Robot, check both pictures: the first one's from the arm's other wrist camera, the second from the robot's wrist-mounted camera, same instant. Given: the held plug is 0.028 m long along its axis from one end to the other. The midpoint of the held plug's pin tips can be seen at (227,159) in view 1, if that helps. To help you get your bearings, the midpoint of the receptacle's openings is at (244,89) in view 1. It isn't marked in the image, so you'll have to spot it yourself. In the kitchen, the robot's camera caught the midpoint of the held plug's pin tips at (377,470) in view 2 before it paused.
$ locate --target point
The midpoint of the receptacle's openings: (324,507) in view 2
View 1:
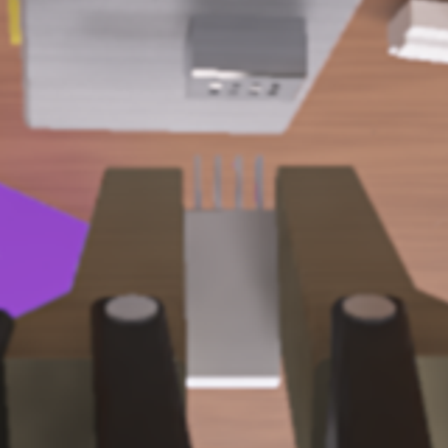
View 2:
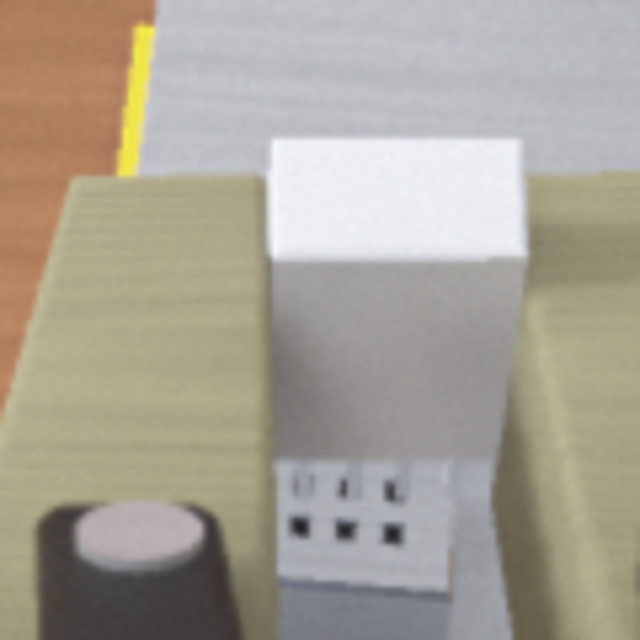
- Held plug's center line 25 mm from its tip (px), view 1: (231,359)
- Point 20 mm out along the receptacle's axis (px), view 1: (247,240)
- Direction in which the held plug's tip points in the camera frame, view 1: [0.00, -0.97, 0.24]
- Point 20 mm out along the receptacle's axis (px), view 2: (332,334)
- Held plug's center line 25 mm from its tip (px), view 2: (395,227)
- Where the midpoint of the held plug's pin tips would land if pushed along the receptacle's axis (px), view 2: (370,553)
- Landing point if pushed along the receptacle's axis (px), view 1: (226,81)

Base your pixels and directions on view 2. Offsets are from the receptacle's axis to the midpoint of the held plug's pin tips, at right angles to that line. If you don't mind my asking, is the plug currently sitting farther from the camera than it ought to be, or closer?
closer

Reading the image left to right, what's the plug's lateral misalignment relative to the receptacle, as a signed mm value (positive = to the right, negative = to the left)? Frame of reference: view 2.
+3 mm

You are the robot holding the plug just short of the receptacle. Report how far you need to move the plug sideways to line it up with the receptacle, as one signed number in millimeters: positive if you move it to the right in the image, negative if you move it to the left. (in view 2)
-3 mm

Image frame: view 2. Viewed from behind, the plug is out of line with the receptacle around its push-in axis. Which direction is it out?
Counterclockwise

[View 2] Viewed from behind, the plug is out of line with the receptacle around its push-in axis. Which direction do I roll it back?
Clockwise
